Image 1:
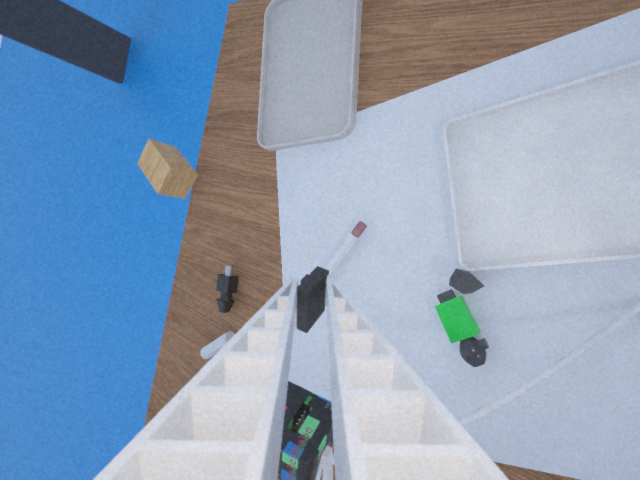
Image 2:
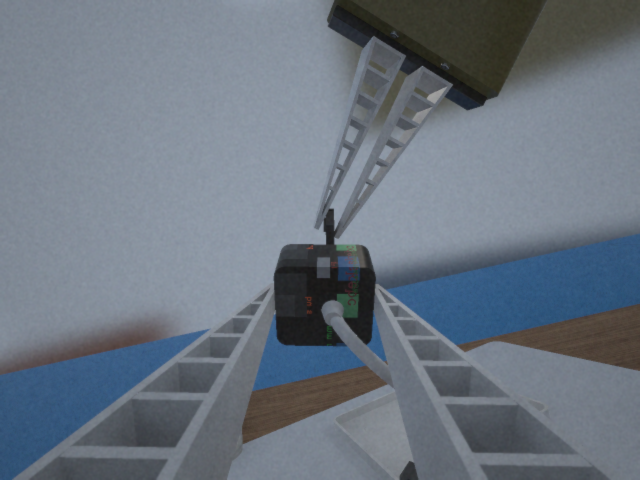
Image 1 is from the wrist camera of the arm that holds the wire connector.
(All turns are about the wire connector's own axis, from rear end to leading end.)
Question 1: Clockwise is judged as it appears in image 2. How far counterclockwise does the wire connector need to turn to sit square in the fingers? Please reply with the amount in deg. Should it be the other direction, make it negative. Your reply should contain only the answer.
-29
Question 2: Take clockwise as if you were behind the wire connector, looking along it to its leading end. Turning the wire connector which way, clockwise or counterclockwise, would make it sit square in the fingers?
counterclockwise
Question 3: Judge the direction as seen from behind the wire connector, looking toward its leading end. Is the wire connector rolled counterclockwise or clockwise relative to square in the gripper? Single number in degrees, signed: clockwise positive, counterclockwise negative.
29
